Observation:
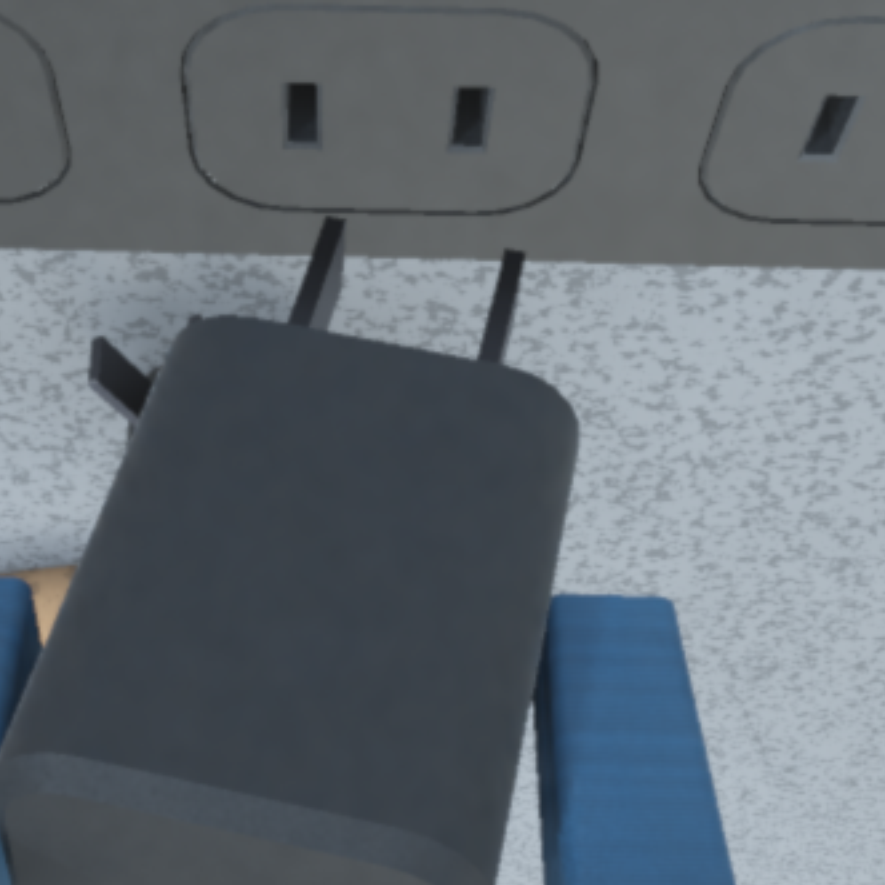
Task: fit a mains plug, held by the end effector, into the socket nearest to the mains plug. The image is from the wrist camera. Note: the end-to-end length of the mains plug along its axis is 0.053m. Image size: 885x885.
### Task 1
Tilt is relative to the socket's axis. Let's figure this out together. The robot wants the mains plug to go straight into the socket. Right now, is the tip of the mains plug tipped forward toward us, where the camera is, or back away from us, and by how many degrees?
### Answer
Back away from us, 17 degrees.

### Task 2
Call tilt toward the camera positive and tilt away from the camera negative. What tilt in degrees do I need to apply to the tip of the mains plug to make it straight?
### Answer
+17°

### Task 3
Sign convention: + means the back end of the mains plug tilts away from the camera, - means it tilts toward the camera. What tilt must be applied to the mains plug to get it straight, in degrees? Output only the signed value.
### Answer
+17

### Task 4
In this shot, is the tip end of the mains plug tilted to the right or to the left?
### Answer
It's tilted to the right.

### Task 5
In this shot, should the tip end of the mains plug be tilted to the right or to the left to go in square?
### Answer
It should be tilted to the left.

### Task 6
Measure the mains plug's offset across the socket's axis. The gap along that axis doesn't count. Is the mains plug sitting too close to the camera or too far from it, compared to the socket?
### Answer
Too close

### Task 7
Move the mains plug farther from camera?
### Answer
Yes

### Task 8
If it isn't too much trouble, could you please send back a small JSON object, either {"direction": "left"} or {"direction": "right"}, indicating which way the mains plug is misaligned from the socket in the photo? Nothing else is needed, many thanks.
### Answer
{"direction": "right"}

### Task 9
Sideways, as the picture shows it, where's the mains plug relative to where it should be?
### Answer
Too far right

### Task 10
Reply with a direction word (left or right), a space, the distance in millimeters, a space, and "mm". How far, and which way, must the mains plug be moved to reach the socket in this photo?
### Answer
left 3 mm
